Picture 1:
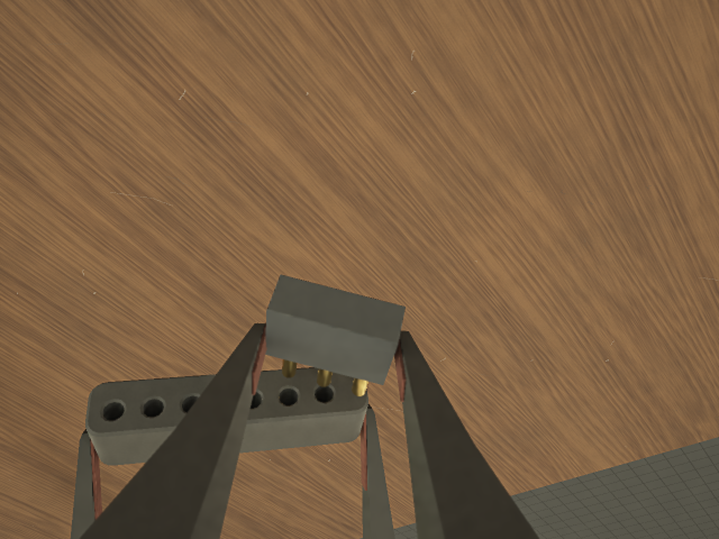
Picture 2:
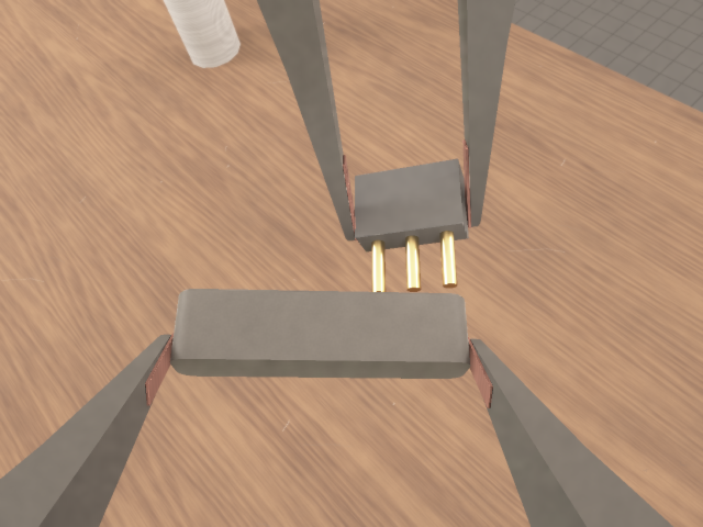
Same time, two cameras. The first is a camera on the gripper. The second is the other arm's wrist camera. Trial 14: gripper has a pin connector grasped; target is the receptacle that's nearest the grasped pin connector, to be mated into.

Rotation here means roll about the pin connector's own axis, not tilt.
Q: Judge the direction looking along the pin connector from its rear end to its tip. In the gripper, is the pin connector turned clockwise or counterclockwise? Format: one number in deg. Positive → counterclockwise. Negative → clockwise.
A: -11
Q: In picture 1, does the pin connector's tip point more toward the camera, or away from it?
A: Away
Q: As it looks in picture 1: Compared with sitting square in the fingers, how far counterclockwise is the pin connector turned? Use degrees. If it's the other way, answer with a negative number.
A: -11
